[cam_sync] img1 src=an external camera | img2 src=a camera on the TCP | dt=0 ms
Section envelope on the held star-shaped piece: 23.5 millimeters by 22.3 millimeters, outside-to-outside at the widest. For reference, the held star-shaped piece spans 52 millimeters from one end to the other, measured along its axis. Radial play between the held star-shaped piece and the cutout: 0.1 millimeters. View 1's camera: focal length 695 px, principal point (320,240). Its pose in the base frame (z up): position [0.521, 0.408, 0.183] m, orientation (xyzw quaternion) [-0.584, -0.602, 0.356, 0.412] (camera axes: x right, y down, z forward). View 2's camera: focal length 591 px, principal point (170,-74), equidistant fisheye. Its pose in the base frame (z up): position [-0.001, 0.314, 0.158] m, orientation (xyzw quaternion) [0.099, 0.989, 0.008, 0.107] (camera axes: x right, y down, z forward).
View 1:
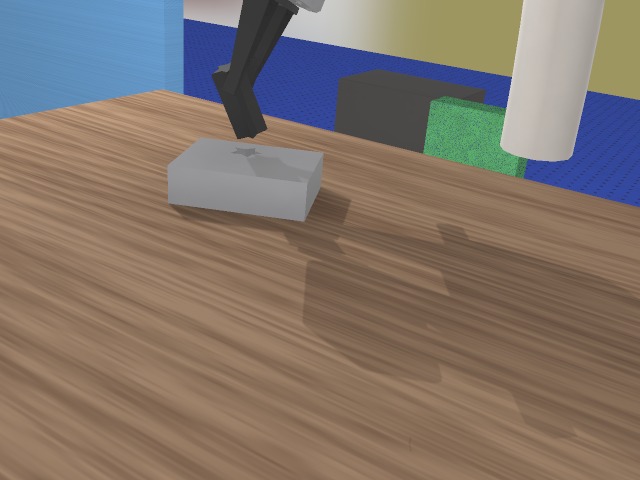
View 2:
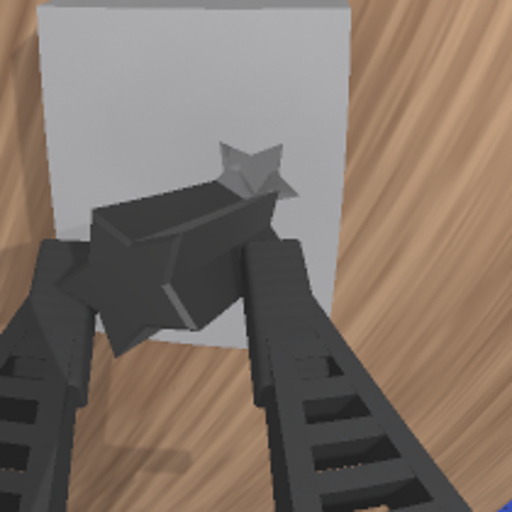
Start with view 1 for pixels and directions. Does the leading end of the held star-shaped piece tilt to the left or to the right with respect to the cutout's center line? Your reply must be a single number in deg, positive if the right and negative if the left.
22
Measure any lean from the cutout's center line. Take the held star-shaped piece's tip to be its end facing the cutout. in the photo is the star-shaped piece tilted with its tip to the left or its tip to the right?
right
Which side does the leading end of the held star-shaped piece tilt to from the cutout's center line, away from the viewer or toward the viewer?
Away
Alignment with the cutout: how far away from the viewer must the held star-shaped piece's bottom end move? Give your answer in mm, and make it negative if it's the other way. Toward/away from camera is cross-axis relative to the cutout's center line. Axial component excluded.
1.5
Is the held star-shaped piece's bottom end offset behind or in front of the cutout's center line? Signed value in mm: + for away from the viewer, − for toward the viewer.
-1.5
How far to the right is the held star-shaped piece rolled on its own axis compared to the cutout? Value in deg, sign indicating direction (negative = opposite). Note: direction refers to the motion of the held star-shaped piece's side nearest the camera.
-3
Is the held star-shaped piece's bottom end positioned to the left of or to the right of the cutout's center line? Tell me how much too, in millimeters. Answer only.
4.1 mm right
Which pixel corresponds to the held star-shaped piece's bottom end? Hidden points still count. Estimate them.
(252,132)
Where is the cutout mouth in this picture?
(246,151)
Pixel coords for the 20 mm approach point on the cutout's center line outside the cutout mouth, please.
(247,125)
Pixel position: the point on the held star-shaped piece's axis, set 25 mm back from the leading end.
(240,102)
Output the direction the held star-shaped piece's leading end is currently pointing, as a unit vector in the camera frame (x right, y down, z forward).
[0.29, 0.79, 0.54]
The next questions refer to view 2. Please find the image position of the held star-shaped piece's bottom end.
(241,228)
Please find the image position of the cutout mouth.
(250,181)
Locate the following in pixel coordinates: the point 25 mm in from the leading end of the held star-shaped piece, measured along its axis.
(198,251)
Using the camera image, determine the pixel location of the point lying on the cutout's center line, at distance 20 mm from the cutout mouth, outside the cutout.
(242,222)
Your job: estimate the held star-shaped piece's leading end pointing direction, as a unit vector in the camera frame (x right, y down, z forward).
[0.42, 0.30, 0.86]
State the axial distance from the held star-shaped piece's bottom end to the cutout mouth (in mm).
15.3
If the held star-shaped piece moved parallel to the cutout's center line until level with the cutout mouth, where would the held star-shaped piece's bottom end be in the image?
(248,196)
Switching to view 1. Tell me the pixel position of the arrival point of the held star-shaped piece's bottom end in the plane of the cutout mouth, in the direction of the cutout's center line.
(251,152)
